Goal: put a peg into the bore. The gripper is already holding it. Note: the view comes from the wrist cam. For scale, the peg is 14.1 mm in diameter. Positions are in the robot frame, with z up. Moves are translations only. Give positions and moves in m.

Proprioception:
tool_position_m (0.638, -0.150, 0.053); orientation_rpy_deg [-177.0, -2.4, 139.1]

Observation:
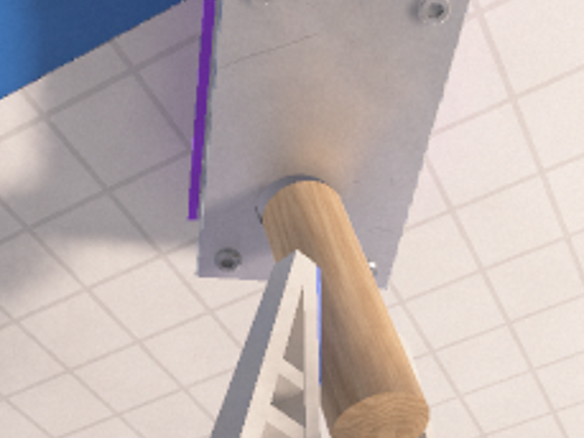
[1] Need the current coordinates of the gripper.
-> (0.638, -0.150, 0.053)
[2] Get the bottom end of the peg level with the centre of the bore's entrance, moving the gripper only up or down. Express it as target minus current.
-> (0.000, 0.000, -0.002)
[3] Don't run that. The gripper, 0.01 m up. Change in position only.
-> (0.000, 0.000, 0.010)
